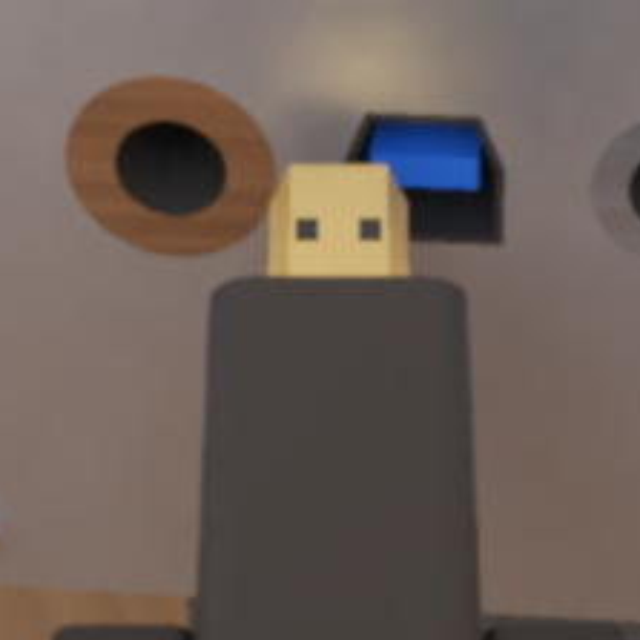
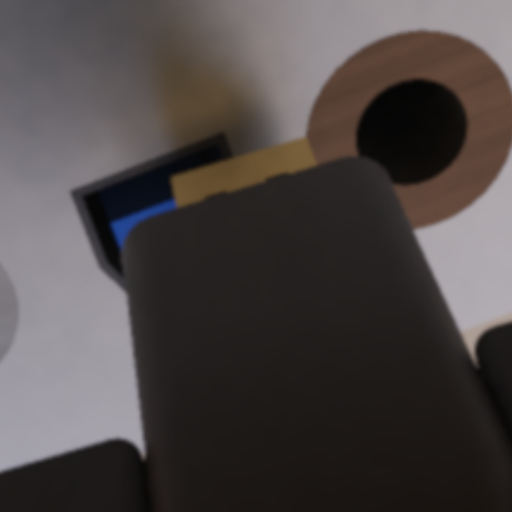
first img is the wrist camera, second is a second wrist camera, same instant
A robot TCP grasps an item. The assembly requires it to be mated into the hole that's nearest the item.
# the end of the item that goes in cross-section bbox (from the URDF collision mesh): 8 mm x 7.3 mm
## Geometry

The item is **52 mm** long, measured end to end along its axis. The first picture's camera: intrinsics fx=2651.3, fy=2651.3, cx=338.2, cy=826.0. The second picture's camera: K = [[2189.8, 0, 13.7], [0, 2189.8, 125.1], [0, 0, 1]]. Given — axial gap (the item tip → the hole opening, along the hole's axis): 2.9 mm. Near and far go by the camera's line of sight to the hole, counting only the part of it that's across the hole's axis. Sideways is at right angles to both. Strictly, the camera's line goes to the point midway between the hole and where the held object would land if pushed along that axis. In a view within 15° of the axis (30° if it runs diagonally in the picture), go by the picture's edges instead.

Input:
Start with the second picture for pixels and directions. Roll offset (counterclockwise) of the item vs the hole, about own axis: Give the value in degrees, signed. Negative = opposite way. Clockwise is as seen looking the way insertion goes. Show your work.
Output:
Across its tip, its midline runs from (189, 232) to (322, 191)
Matched to the hole, that would run from (189, 234) to (322, 189)
So it's rolled about 2° clockwise
=> -2
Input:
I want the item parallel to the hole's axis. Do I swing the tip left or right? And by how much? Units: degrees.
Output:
Left, 5°
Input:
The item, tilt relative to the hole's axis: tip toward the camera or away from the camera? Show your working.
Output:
If it were straight, the item would be seen about 28° from end-on
It's seen about 22° from end-on
Its back end leans 28 - 22 = 6° toward the camera, so its tip points away from the camera
=> Away
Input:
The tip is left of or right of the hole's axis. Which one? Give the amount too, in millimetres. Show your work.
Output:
Tip at (255, 212), hole at (170, 225)
Gap along the axis ≈ 2.9 mm
Pushed straight in, it lands at (244, 191)
Its miss has a component of 81.1 px right
Scale that way ≈ 17.03 px/mm
Offset = 81.1 / 17.03 = 4.8 mm
=> Right, 4.8 mm
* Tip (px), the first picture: (338, 209)
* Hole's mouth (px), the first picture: (423, 179)
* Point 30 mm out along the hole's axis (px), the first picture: (373, 520)
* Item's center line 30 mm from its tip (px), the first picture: (338, 602)
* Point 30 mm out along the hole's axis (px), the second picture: (298, 497)
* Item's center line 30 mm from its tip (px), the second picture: (323, 452)
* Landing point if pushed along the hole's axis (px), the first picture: (343, 180)
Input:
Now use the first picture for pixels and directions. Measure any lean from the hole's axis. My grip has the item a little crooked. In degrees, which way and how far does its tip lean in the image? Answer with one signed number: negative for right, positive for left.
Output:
7°
